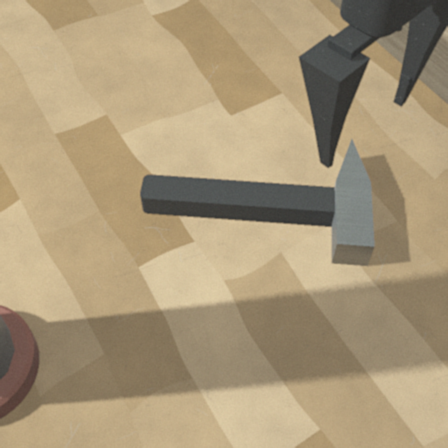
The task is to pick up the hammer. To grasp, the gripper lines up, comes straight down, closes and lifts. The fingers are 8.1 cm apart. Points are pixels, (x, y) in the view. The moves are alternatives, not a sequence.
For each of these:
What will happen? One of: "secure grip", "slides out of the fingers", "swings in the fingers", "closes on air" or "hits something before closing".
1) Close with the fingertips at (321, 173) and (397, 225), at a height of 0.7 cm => swings in the fingers
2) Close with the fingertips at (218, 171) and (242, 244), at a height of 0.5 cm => swings in the fingers
